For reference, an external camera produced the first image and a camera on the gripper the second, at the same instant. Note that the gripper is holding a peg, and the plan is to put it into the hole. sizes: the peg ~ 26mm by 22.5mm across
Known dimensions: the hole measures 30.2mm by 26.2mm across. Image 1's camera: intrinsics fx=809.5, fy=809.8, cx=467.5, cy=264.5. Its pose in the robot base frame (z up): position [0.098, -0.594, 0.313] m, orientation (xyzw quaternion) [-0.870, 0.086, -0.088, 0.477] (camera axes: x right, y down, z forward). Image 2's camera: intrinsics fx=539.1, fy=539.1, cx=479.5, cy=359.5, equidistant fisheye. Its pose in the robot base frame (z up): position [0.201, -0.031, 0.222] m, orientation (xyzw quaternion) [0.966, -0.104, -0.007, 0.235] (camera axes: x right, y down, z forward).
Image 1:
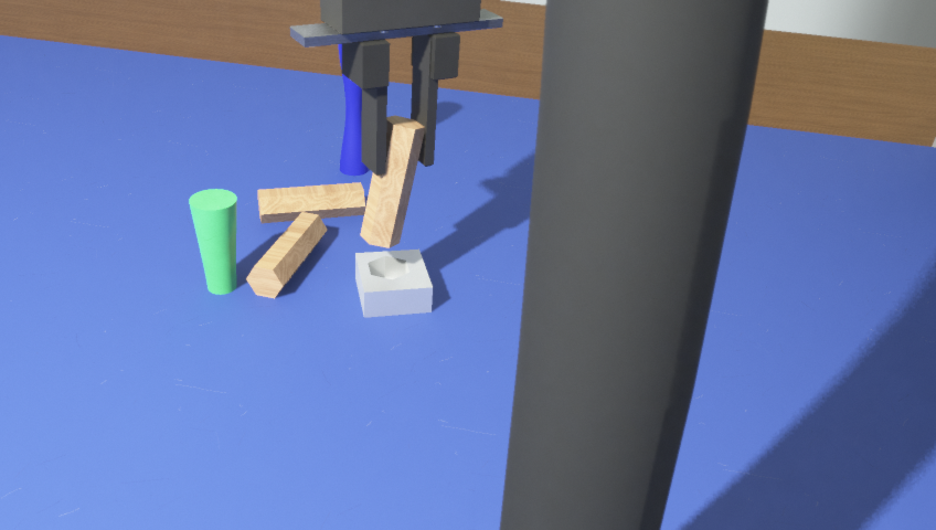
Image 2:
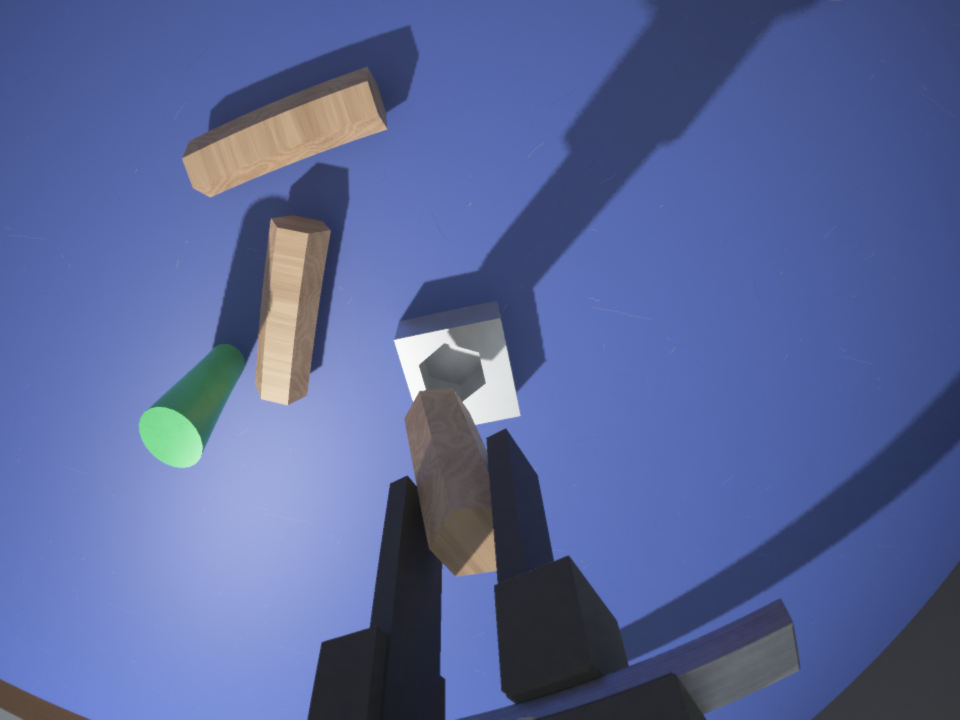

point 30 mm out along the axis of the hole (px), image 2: (451, 412)
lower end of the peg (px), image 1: (379, 239)
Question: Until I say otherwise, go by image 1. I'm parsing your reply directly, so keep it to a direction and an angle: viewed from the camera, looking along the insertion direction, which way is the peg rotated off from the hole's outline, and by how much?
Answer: counterclockwise 18°
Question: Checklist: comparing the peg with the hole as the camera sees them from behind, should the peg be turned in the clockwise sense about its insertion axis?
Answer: Yes
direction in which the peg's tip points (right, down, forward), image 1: [-0.24, 0.89, 0.40]
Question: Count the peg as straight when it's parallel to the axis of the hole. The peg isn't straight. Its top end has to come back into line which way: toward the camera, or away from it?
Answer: toward
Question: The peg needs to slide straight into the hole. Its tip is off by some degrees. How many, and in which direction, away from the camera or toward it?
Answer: 7 degrees, toward the camera.
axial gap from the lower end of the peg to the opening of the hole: 24.5 mm
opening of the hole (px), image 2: (452, 374)
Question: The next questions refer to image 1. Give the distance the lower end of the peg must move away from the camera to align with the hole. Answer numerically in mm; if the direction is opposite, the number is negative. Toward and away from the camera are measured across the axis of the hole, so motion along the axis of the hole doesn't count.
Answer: 4.7
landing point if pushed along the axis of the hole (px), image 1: (379, 271)
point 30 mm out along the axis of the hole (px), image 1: (389, 228)
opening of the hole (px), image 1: (388, 267)
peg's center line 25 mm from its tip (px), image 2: (446, 445)
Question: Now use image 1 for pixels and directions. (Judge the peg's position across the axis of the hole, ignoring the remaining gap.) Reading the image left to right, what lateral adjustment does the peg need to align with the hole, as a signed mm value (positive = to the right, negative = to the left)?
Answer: +6.1 mm
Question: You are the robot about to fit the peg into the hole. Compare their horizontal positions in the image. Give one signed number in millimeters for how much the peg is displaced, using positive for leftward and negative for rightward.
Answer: +6.1 mm
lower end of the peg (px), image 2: (437, 415)
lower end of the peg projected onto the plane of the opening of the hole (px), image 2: (439, 384)
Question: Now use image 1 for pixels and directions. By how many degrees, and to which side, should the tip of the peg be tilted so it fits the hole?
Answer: 10° to the right
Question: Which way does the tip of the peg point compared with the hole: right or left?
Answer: Left
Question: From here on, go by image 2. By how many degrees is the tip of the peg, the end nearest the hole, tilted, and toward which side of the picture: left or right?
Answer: 9° to the left
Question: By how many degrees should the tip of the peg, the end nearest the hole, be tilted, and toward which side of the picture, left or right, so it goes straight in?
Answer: 9° to the right
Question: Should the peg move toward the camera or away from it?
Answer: toward
